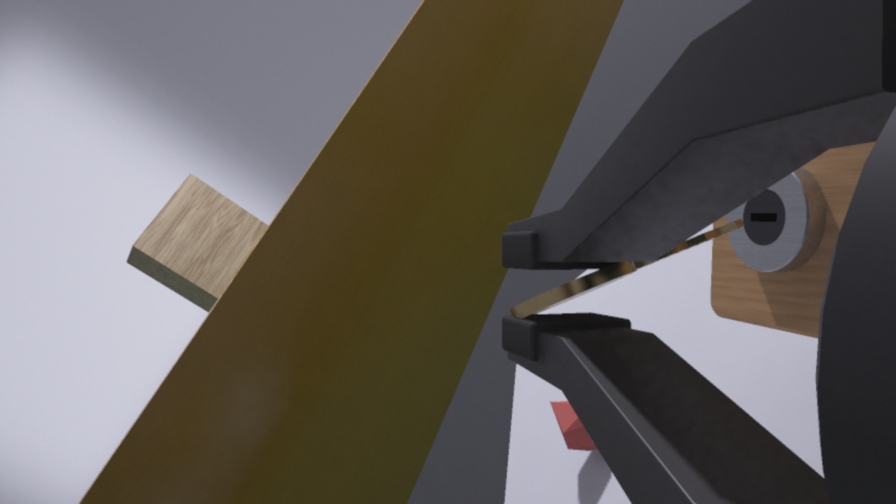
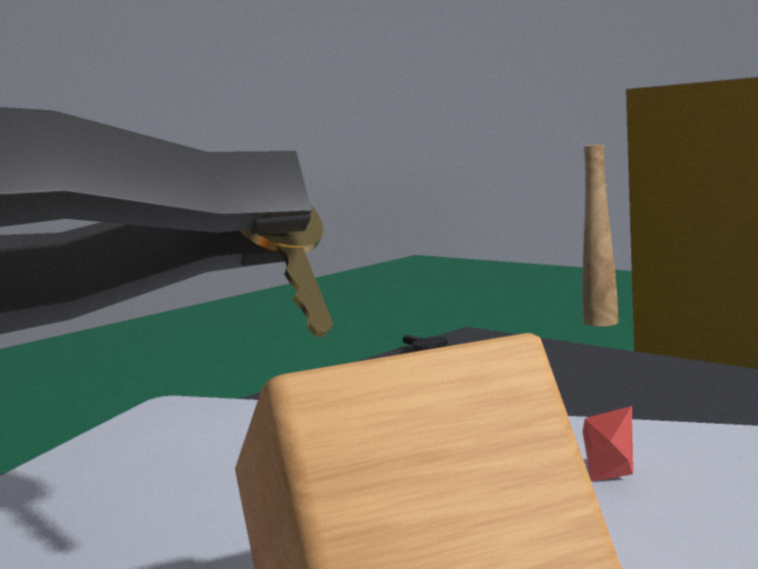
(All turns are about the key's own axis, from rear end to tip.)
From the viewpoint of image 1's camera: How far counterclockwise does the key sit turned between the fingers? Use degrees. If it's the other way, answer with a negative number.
15.0

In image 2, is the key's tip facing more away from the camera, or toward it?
toward
